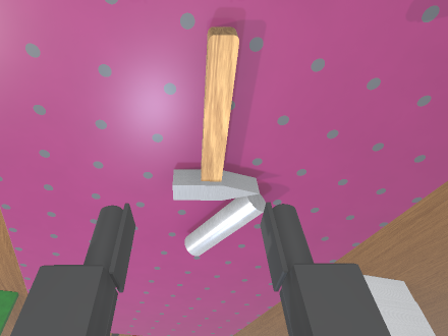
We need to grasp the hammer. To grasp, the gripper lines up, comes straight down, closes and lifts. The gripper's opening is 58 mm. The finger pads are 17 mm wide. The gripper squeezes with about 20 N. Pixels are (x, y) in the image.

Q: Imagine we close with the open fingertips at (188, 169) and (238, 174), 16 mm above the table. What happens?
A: It's held firmly, and lifts cleanly.
